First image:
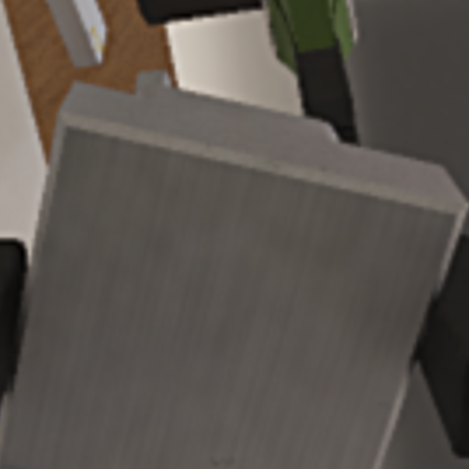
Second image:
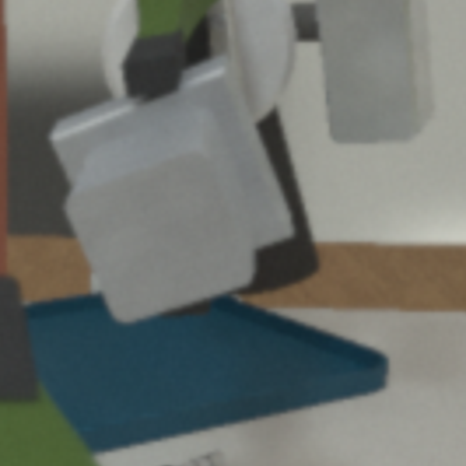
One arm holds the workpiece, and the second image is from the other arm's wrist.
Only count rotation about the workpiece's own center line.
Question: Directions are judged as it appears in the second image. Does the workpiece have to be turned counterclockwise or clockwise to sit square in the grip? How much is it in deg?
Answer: 14° clockwise

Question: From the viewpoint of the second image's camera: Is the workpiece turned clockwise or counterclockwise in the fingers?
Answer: Counterclockwise

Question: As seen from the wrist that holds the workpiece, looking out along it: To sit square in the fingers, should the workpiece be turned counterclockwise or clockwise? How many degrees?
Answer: 14° counterclockwise
